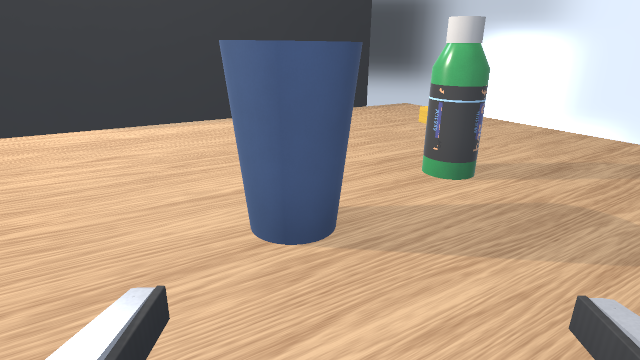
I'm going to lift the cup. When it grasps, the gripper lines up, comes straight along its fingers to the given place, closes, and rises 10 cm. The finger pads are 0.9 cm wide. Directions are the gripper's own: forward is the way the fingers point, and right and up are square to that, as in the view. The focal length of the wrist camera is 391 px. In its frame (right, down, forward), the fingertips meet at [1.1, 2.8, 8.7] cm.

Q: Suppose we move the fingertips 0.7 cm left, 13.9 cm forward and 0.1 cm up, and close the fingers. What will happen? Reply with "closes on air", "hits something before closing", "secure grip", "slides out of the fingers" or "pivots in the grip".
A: hits something before closing

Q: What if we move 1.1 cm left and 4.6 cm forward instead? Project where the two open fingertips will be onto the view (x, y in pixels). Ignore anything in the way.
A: [189, 216] and [458, 221]

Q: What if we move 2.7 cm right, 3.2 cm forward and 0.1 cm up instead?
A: [297, 233] and [600, 239]
